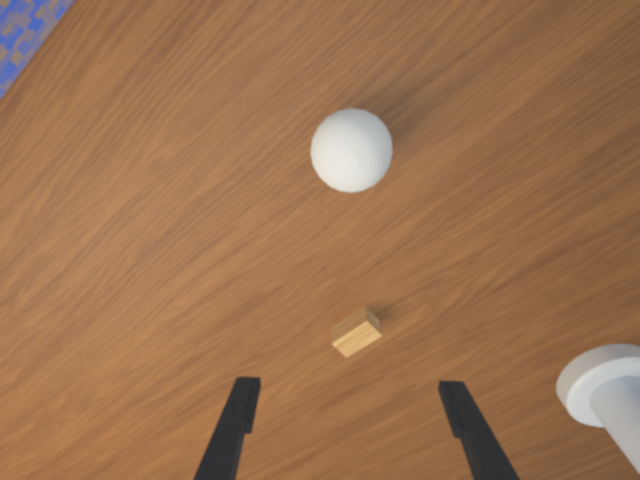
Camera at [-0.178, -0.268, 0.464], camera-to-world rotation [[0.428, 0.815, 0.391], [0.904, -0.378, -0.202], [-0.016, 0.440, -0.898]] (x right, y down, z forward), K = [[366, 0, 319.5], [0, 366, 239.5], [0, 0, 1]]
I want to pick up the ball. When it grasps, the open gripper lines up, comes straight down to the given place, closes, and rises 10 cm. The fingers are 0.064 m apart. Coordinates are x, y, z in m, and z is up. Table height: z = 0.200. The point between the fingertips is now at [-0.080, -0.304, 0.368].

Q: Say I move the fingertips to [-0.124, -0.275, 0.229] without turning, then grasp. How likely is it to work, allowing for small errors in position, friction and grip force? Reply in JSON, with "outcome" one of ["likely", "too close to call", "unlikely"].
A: {"outcome": "likely"}

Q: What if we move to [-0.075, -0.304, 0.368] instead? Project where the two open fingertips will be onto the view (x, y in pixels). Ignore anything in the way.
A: [267, 389] and [442, 393]

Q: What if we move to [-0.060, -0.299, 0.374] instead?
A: [297, 424] and [473, 428]

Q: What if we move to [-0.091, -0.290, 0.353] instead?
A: [285, 319] and [455, 322]

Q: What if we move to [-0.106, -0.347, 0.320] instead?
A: [173, 291] and [307, 293]

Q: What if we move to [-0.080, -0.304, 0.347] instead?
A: [269, 341] and [424, 344]

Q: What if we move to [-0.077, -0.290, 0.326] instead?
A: [305, 304] and [444, 307]
